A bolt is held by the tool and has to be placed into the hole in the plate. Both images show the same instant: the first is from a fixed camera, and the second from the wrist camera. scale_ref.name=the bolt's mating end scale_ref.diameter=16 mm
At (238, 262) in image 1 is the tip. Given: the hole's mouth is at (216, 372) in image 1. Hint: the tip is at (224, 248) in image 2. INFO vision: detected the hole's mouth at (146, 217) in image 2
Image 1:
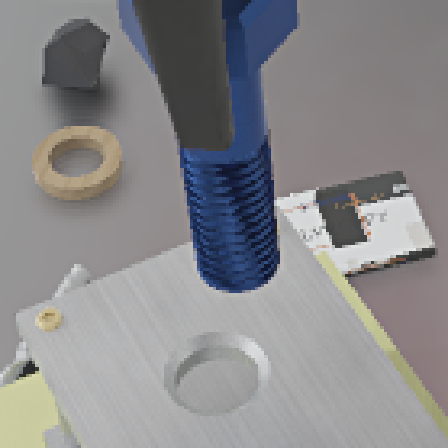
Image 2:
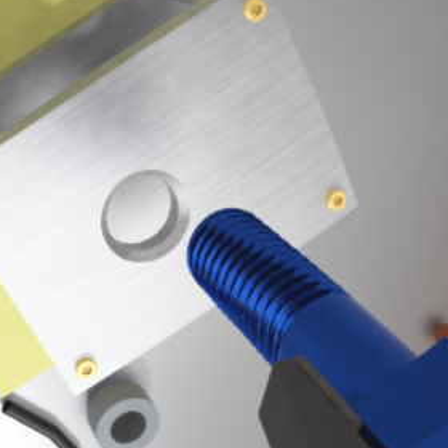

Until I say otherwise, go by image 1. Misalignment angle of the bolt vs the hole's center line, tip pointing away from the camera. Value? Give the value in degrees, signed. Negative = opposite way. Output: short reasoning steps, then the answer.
If it were straight, the bolt would be seen about 41° from end-on
It's seen about 42° from end-on
Its back end leans 42 - 41 = 1° further from the camera, so its tip points nearer to the camera
Answer: -1

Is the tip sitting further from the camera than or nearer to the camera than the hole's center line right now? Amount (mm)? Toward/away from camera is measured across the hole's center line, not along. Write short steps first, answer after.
Image 1: tip at (238, 262), hole at (216, 372)
Image 2: tip at (224, 248), hole at (146, 217)
Let g be the gap along the axis, d the offset away from image 1's camera, and s the offset to the right in image 1
s ≈ 6.3 mm
In image 1 it looks 19.5 mm out along the axis: 0.62 g + 0.79 d - 0.01 s = 19.5
In image 2 it looks 13.8 mm out along the axis: 0.5 g - 0.53 d - 0.68 s = 13.8
Solving: g = 34.1 mm, d = -2.0 mm
Answer: 2.0 mm nearer

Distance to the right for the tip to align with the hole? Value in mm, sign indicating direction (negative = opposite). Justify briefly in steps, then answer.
Tip at (238, 262), hole at (216, 372)
Gap along the axis ≈ 34.3 mm
Pushed straight in, it lands at (249, 377)
Its miss has a component of 32.2 px to the right
Scale that way ≈ 5.07 px/mm
Offset = 32.2 / 5.07 = 6.4 mm
Answer: -6.4
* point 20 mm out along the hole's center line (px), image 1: (209, 307)
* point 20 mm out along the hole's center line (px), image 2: (184, 252)
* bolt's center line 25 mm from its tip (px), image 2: (294, 314)
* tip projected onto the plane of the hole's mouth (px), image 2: (152, 187)
